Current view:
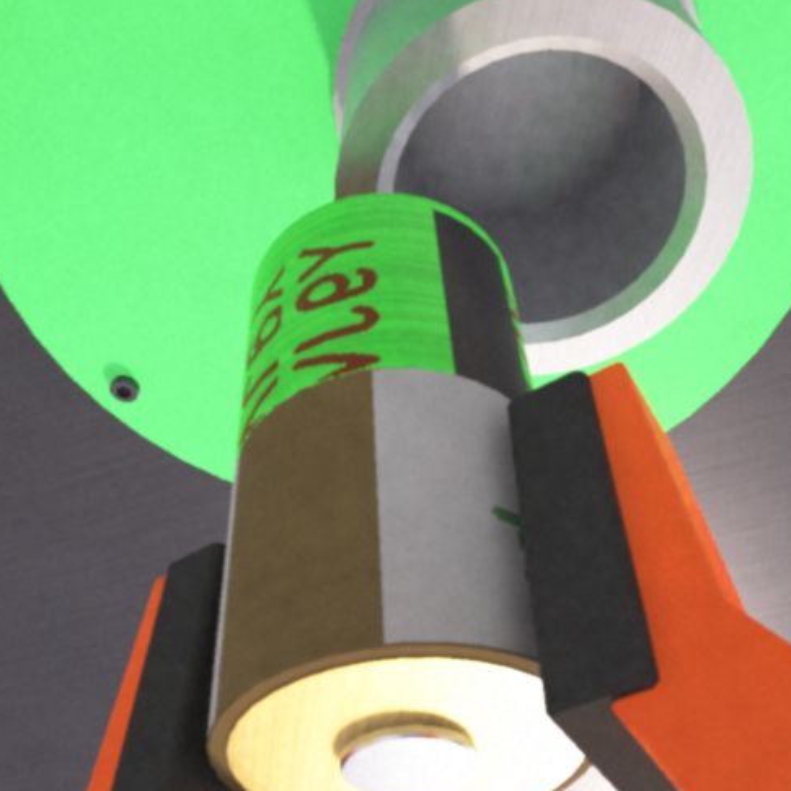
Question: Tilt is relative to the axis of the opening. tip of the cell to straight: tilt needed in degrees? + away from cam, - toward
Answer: +4.8°
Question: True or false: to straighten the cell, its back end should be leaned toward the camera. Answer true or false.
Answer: true
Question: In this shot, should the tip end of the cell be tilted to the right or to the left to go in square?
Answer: It should be tilted to the right.
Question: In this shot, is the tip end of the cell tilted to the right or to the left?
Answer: It's tilted to the left.
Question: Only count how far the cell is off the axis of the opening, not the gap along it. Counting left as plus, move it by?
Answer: -20 mm
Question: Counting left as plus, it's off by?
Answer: 20 mm
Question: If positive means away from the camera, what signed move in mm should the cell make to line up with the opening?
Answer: -10 mm
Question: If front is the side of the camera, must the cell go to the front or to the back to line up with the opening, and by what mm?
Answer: To the front, 10 mm.
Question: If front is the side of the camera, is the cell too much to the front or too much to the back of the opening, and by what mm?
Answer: Too much to the back, 10 mm.
